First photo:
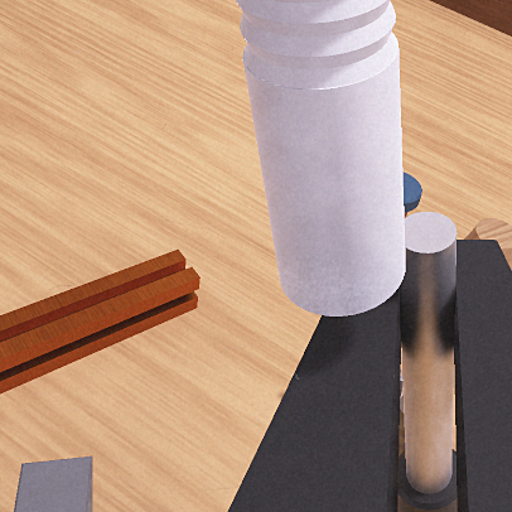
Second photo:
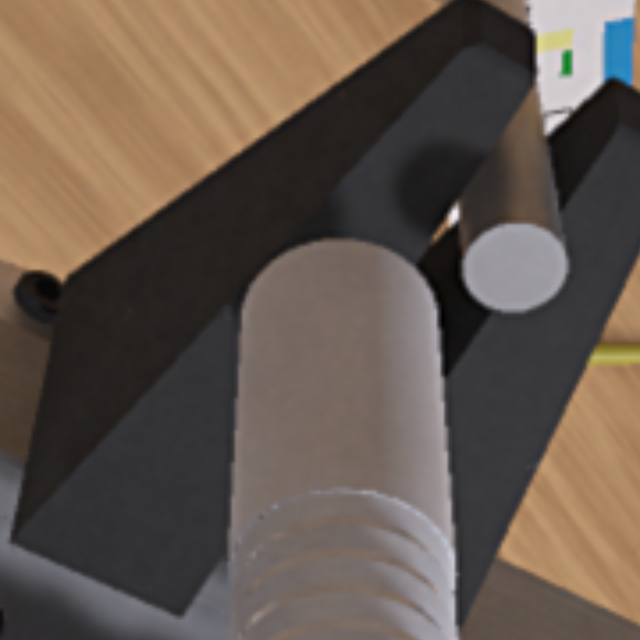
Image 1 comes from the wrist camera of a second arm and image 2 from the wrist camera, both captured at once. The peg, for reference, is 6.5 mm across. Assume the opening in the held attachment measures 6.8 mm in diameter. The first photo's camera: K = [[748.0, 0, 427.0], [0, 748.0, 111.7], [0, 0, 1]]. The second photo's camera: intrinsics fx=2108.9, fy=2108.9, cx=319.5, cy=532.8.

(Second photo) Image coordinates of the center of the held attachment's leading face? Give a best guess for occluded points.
(339, 320)

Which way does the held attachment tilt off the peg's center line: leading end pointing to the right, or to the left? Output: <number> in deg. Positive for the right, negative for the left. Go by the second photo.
0

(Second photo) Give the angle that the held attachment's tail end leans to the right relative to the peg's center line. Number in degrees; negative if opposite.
0

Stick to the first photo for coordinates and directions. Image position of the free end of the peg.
(426, 231)

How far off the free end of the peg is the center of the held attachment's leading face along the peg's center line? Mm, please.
2.4 mm

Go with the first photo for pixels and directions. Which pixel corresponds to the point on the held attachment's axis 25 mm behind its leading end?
(321, 45)

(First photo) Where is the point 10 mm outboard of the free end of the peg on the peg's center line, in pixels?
(426, 158)

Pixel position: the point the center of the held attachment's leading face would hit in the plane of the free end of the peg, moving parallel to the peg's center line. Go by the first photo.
(344, 286)

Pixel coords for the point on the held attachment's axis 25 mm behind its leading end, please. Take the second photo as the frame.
(341, 582)

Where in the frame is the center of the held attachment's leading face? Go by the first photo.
(343, 269)

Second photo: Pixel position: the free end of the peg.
(515, 267)

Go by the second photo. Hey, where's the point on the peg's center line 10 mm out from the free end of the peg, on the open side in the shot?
(526, 359)

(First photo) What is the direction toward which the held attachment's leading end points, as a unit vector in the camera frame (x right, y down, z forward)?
[0.01, 0.83, 0.56]

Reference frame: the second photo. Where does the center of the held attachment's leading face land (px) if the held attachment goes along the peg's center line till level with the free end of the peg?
(339, 299)

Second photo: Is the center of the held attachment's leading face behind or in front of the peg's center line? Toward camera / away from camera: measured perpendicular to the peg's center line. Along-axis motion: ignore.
behind

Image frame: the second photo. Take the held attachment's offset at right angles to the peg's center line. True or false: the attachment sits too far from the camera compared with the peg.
True

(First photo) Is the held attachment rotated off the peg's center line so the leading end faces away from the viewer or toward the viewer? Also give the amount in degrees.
0°
